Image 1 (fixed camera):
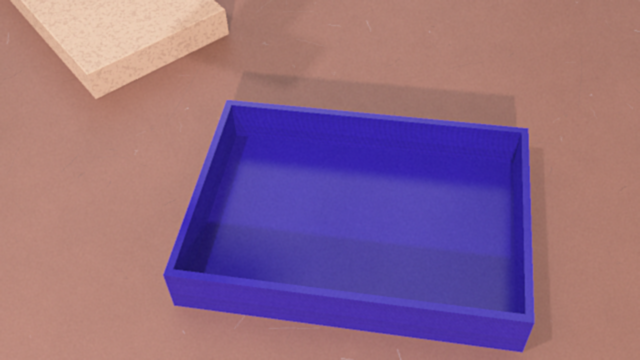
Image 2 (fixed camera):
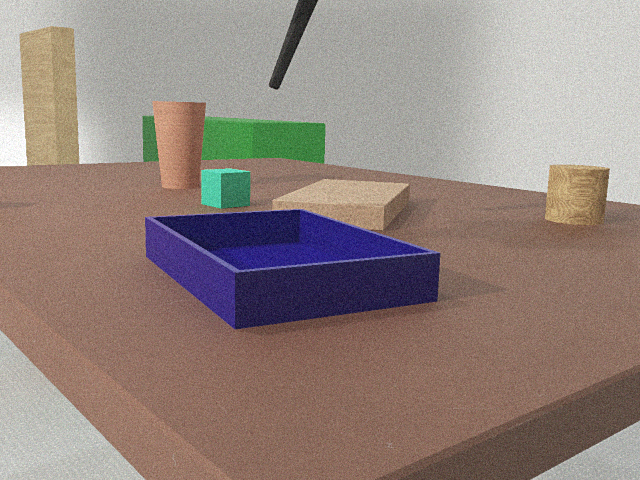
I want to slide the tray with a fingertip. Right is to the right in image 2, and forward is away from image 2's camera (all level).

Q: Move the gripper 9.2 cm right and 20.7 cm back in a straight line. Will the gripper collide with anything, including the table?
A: No.
